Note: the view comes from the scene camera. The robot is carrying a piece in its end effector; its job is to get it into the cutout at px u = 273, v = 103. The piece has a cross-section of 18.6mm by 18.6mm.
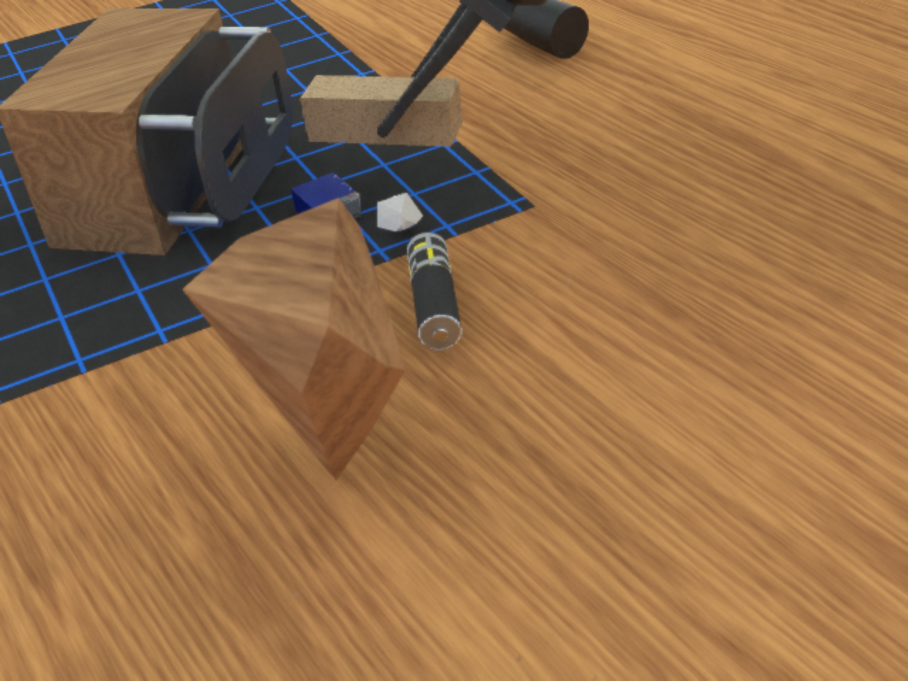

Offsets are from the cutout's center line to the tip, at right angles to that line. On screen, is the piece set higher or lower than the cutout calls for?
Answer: lower
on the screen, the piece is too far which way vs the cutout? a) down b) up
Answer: a
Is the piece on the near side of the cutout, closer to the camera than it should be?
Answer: Yes
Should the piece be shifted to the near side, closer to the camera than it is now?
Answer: No
